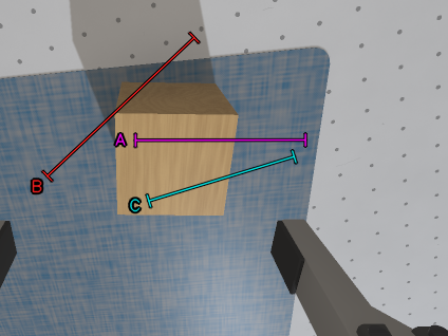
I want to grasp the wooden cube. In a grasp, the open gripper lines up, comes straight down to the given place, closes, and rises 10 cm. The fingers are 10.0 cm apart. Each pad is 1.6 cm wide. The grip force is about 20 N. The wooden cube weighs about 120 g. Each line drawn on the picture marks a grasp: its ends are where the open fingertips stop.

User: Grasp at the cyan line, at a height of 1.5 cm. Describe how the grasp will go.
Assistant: It slips out as the fingers close.
